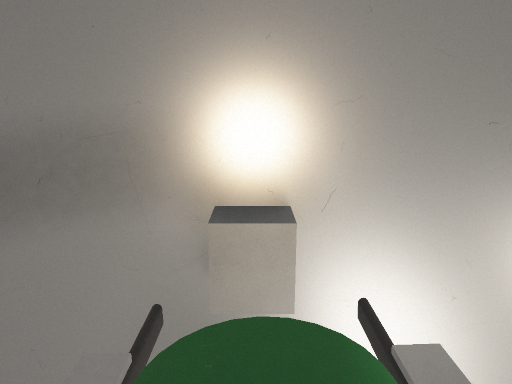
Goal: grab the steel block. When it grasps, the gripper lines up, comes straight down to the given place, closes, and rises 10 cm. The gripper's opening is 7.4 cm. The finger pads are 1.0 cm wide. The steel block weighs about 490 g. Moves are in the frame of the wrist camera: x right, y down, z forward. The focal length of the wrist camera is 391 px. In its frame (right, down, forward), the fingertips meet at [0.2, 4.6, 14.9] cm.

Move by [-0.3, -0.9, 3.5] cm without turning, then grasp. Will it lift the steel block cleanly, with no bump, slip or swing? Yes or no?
No
